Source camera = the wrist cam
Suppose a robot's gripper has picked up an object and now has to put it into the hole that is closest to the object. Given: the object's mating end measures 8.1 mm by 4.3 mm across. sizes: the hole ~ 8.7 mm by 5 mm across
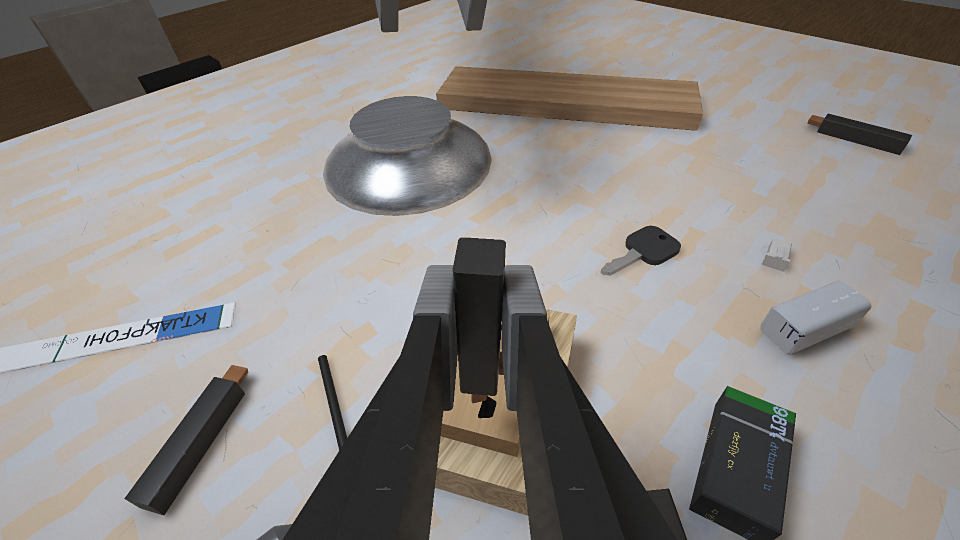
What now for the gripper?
Swing the object's top 2.3 deg left, pivoting on its tip. Roll it 10.9 deg clockwise, as seen from its top. Shift the object 2.2 mm right and 4.4 mm away from the camera. Then slide it straight in.
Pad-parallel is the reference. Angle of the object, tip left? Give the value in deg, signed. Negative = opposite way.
0.0
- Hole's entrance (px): [487, 407]
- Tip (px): [480, 392]
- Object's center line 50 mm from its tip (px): [480, 280]
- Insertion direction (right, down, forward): [0.04, 0.70, 0.71]
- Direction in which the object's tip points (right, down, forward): [0.00, 0.69, 0.72]
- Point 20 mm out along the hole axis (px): [486, 375]
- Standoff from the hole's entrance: 18.1 mm
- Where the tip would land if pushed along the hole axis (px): [482, 420]
